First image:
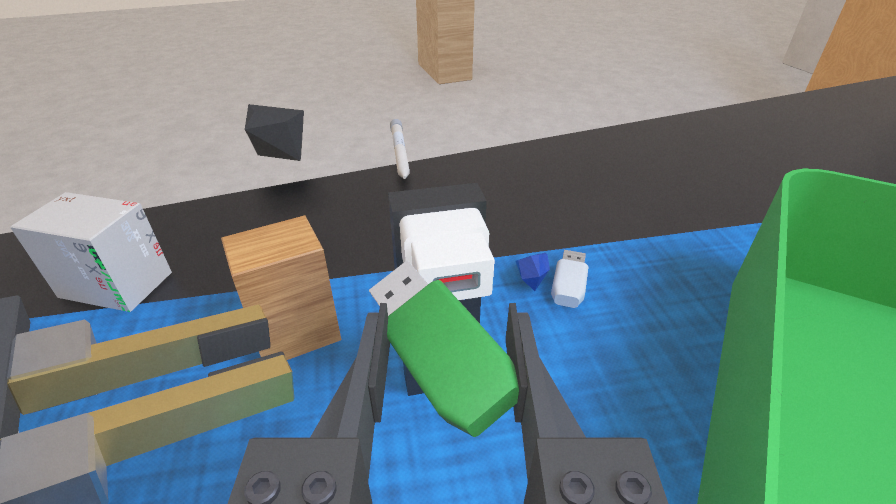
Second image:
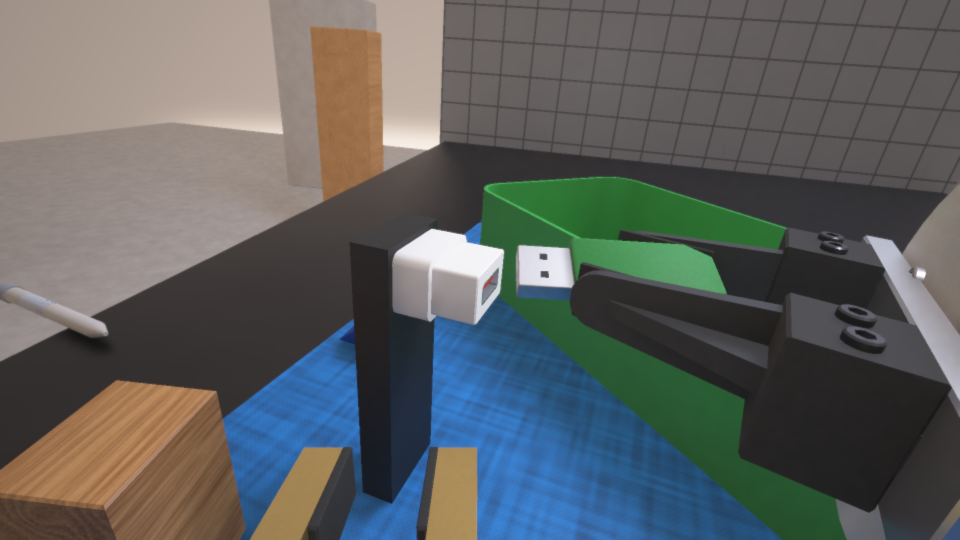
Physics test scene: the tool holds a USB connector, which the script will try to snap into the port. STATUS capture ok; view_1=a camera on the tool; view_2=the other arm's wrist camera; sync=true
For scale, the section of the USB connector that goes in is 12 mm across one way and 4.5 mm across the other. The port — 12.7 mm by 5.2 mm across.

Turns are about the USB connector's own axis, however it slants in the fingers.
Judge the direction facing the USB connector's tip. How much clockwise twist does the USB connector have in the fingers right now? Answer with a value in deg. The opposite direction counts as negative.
24.3
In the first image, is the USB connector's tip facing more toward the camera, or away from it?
Away
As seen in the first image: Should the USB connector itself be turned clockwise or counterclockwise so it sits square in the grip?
Clockwise
